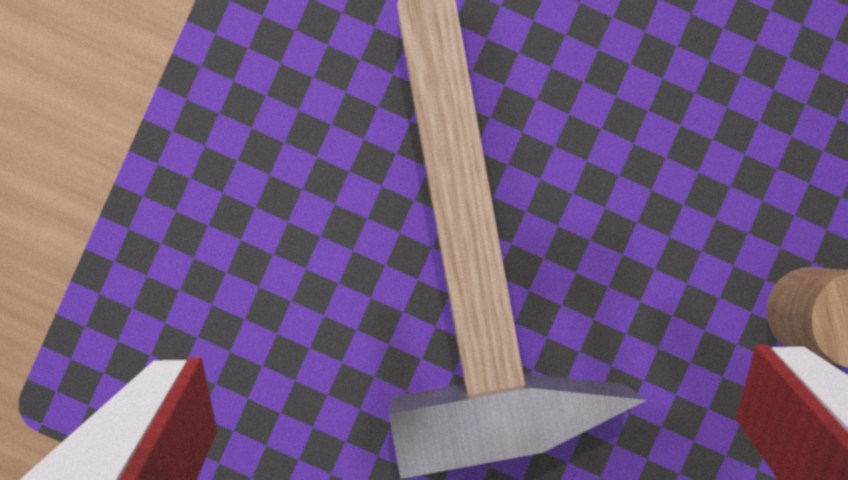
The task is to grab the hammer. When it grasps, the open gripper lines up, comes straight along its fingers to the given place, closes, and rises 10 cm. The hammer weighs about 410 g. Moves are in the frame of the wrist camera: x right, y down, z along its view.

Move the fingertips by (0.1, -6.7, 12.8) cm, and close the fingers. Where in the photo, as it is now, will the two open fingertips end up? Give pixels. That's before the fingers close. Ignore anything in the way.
(326, 147) and (575, 142)

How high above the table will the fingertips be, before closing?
0.9 cm

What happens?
It swings in the fingers, since they grip too far from its center of mass.

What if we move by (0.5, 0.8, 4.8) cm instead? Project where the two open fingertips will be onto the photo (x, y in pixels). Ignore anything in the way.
(293, 376) and (666, 368)

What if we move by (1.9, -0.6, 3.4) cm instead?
(336, 333) and (746, 324)
